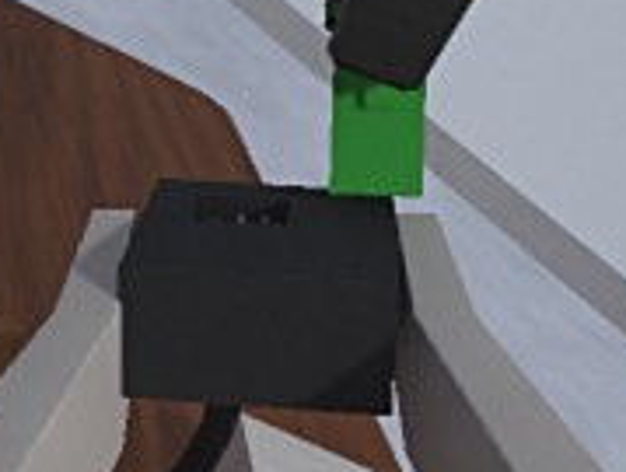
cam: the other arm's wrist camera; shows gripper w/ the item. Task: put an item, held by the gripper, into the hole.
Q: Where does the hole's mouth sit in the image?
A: [240, 209]
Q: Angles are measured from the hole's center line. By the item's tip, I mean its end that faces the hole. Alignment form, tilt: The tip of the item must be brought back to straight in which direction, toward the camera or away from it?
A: The tip must be brought back 11° away from the camera.
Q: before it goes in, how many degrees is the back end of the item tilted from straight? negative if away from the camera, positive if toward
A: -11°
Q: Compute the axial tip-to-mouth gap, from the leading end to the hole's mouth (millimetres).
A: 1.4 mm
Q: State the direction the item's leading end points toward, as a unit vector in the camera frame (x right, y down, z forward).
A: [-0.04, 1.00, -0.04]
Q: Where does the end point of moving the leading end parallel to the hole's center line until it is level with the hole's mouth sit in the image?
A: [374, 201]
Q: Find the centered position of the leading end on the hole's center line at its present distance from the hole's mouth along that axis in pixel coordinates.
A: [240, 199]
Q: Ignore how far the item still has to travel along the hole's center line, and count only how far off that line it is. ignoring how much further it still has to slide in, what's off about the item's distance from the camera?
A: it's too far
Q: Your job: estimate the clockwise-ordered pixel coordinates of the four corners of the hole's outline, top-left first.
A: [196, 195], [291, 200], [287, 224], [187, 219]
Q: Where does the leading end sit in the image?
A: [374, 191]
